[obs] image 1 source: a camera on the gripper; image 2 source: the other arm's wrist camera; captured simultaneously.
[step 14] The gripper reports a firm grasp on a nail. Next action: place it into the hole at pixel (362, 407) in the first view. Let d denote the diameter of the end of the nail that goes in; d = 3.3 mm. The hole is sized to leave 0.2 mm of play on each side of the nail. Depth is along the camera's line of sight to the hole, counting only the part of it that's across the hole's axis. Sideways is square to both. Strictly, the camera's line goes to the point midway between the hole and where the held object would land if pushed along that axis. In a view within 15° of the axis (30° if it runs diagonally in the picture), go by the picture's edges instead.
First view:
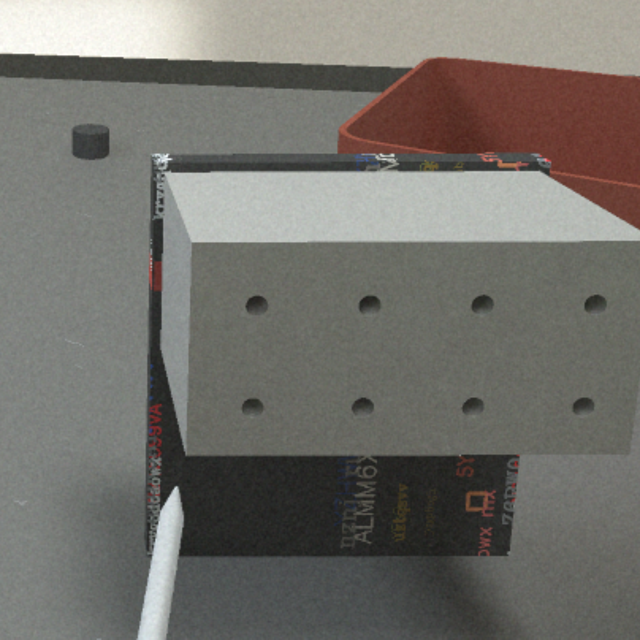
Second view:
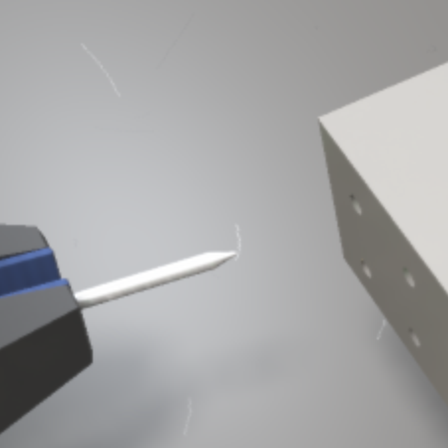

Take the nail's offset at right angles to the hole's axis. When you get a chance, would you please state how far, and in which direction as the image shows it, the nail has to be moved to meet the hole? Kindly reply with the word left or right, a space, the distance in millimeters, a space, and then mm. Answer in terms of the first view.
right 32.0 mm
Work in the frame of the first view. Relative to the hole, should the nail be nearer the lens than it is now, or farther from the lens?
Farther
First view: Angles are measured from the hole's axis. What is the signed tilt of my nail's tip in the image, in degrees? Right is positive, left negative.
17°
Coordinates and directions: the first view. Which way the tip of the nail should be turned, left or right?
It should be turned to the left.
